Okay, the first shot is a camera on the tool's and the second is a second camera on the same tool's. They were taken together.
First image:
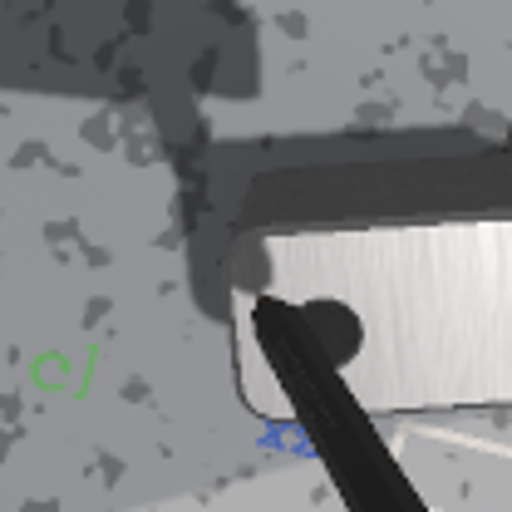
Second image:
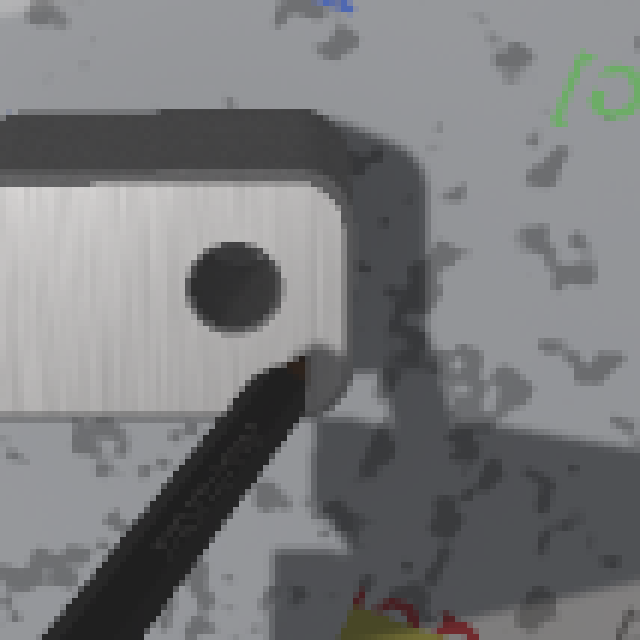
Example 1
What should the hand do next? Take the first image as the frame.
Tilt the held pencil's back end 13 deg left and 5 deg away from the camera, pivoting on its leading end. Shift the held pencil 10.1 mm right and 4.9 mm away from the camera. Then slide it straight in.
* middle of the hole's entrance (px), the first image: [324, 334]
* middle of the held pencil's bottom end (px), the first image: [260, 295]
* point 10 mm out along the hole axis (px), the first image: [320, 357]
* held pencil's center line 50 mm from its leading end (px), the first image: [326, 407]
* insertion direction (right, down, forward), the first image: [-0.11, -0.28, 0.95]
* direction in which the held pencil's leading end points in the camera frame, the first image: [-0.34, -0.24, 0.91]
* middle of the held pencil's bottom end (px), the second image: [306, 358]
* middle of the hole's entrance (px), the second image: [234, 288]
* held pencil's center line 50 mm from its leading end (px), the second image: [183, 519]
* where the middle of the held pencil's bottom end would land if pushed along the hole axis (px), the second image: [306, 350]
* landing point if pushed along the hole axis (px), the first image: [261, 289]
